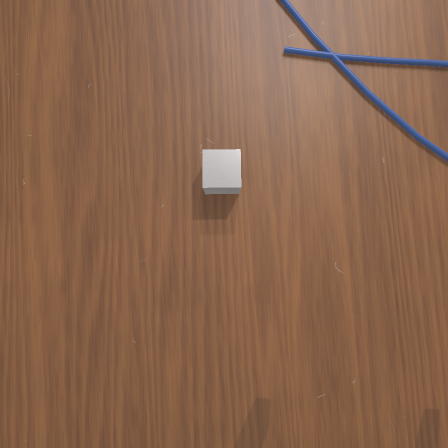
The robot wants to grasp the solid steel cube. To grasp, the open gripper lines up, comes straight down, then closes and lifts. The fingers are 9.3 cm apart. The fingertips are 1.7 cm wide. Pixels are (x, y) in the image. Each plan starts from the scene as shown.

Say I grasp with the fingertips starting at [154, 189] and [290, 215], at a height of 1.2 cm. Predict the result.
It slips out as the fingers close.

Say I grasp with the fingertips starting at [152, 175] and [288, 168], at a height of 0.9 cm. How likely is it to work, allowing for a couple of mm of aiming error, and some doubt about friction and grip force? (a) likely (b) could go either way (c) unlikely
a

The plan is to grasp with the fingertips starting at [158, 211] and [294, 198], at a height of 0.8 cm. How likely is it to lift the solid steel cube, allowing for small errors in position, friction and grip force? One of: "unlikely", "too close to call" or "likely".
too close to call

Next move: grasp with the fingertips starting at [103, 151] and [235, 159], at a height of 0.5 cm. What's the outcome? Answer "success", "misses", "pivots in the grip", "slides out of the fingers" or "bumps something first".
bumps something first

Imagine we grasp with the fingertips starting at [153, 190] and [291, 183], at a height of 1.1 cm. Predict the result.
It's held firmly, and lifts cleanly.

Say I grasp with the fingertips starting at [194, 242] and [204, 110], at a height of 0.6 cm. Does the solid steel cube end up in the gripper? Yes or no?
Yes
